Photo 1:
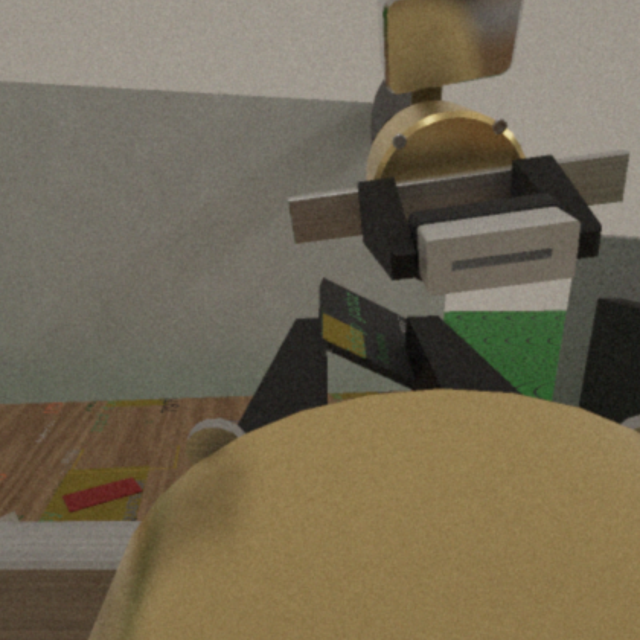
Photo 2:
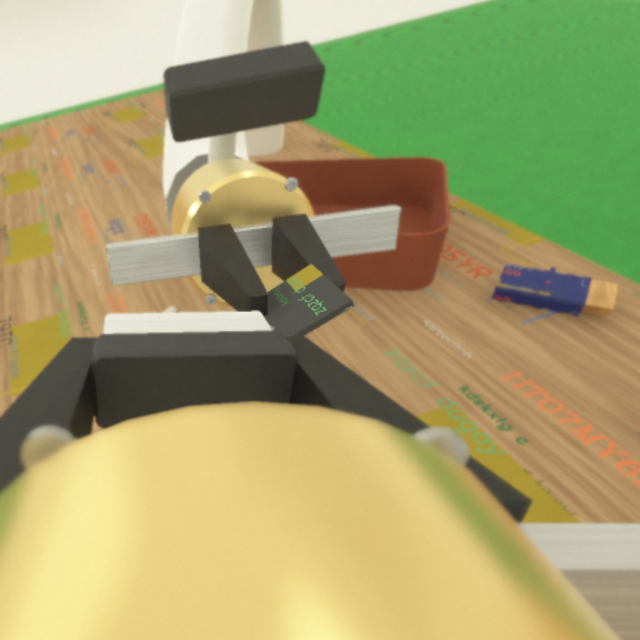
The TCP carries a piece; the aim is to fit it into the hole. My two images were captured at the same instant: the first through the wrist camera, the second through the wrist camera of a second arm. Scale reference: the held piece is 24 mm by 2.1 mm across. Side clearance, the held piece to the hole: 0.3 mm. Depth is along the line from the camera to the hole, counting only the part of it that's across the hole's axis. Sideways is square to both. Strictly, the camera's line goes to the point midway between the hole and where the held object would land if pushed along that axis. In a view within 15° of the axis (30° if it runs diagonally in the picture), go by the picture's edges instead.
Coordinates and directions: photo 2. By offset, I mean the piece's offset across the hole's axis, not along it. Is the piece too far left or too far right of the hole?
right
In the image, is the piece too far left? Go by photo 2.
No
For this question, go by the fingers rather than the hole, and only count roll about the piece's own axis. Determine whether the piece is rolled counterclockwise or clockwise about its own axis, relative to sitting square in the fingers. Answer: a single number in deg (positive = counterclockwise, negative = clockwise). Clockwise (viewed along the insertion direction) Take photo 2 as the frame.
-29
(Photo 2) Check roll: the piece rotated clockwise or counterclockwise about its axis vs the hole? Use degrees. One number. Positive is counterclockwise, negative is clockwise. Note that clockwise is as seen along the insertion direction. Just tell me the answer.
-35
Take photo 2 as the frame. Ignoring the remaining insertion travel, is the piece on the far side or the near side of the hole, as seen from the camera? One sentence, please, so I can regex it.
It is on the far side.
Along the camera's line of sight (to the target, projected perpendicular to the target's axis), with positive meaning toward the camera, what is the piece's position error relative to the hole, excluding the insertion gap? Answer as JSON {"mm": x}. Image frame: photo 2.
{"mm": -19.3}
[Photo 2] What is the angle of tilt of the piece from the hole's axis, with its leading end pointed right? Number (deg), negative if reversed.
0
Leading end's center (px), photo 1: (365,302)
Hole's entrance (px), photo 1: (501,259)
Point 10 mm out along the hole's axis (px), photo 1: (514,273)
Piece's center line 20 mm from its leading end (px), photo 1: (372,340)
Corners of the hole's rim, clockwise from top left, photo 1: (451,261), (552,247), (551,258), (451,271)
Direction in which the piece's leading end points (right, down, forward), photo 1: [0.03, -0.49, 0.87]
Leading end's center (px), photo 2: (311,328)
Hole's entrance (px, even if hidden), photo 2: (182,341)
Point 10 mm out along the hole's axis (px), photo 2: (179,325)
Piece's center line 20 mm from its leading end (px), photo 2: (289,301)
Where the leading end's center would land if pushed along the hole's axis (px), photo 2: (326,346)
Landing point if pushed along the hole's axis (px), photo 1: (362,285)
